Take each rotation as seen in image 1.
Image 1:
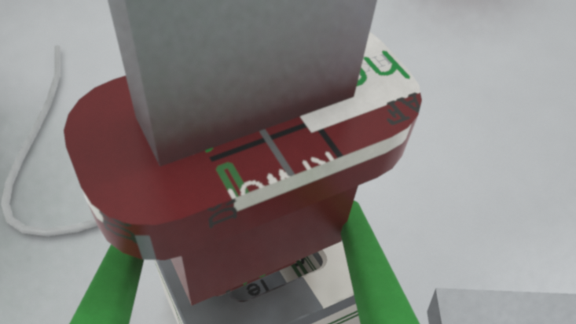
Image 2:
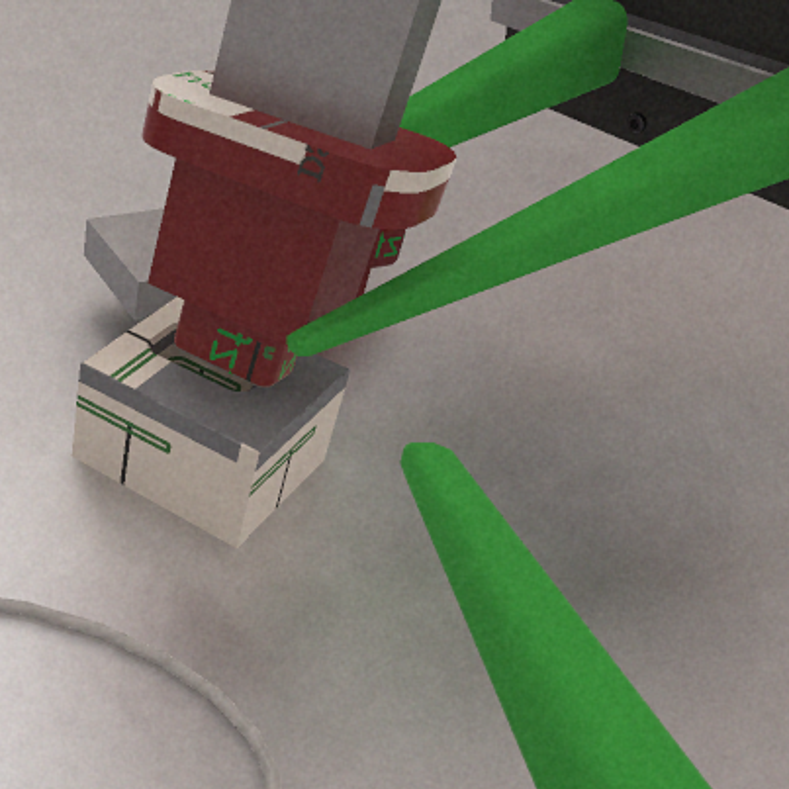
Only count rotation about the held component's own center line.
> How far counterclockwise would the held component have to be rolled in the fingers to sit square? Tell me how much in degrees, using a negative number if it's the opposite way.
-25.8

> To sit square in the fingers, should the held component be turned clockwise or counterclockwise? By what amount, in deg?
25.8° clockwise
